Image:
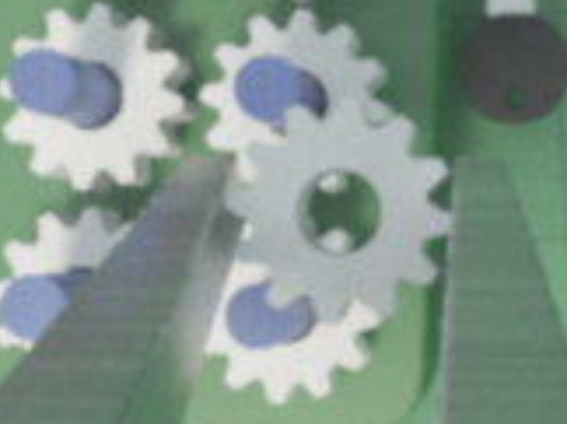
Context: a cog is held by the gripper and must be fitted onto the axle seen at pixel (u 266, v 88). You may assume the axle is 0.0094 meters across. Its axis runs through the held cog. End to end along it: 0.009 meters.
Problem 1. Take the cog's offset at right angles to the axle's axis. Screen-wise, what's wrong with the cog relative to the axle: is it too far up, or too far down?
It's too far down on the screen.
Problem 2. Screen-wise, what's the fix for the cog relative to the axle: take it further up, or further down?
Take it further up on the screen.
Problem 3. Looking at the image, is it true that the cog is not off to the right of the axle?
No
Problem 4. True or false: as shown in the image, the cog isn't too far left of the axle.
True
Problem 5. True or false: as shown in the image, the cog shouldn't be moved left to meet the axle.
False
